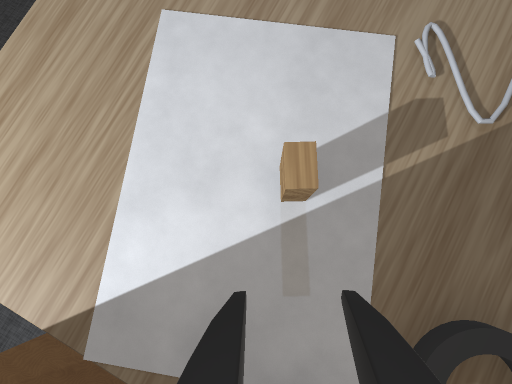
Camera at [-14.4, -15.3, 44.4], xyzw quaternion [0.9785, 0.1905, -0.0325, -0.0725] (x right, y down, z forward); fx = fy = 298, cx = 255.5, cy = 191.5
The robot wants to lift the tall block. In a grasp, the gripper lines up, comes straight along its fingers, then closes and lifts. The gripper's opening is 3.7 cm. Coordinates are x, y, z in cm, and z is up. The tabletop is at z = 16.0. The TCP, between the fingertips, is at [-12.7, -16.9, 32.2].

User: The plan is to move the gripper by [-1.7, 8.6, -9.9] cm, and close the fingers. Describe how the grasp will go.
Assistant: It's held firmly, and lifts cleanly.
